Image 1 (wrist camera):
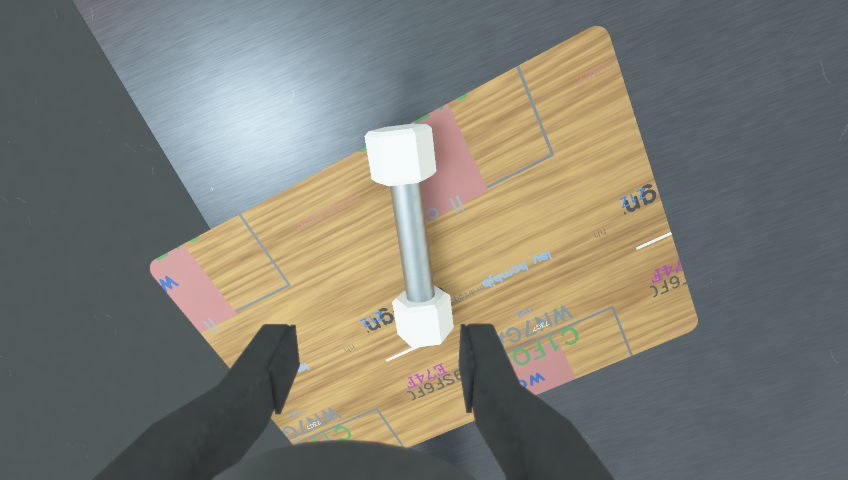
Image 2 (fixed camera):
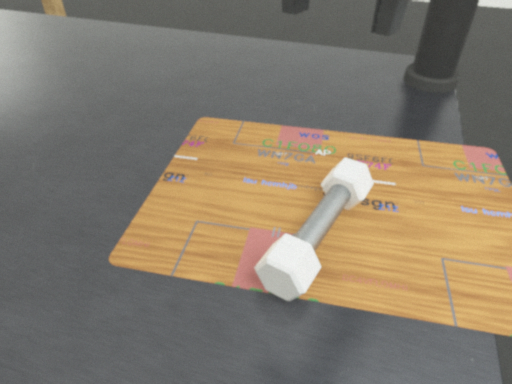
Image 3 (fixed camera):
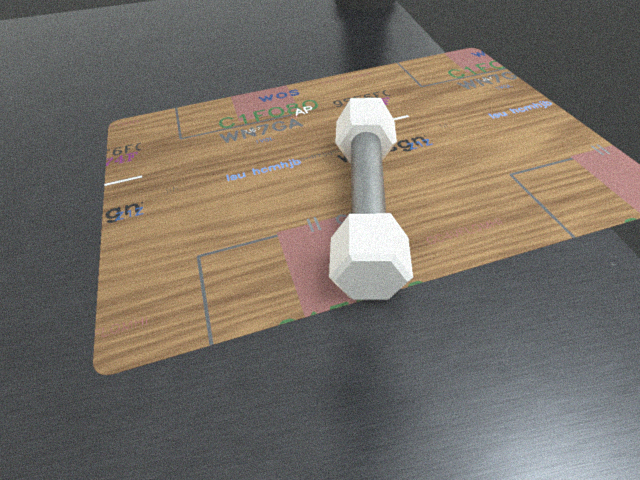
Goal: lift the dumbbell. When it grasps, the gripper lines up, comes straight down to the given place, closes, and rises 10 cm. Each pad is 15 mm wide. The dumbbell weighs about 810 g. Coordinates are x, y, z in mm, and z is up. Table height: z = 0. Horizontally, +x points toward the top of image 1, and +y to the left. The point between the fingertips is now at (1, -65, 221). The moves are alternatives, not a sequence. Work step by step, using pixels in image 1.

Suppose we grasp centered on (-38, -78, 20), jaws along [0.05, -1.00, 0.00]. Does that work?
Open fingertips: (384, 239) and (447, 235)
Their height above the table: 20 mm
Way in: clear.
The fingers overlap it by 14 mm from their tips.
Width at the pads: 24 mm
Once gripped, the pads press on it head-on.
Weight: about 810 g
Center of mass: (413, 240), 2 mm horizontally from the middle of where it's gripped
The pads can hold that.
Answer: Yes.

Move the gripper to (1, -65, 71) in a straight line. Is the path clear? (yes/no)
Path of the gripper's tip: (379, 344) to (396, 208)
Height above the table: 221 mm to 71 mm
Nothing is in the way.
Answer: yes
